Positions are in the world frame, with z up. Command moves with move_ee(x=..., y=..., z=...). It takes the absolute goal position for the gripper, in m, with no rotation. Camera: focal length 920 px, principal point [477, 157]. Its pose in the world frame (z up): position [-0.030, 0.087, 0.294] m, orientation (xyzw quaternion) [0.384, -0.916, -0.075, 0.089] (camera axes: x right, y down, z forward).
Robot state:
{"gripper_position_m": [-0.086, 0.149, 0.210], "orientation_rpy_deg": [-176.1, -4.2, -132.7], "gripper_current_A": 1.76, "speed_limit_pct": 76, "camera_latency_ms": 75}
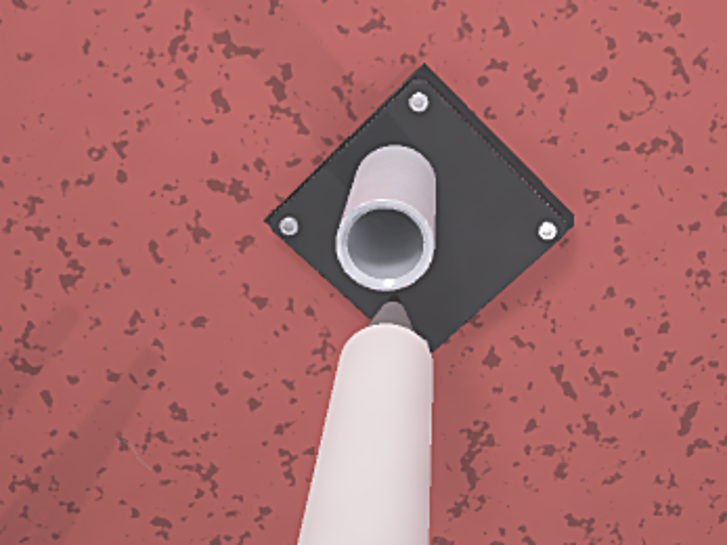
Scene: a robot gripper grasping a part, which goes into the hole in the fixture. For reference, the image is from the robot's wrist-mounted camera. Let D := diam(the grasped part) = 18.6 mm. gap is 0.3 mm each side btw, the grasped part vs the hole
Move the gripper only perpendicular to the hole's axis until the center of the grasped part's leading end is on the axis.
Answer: move_ee(x=-0.080, y=0.147, z=0.210)
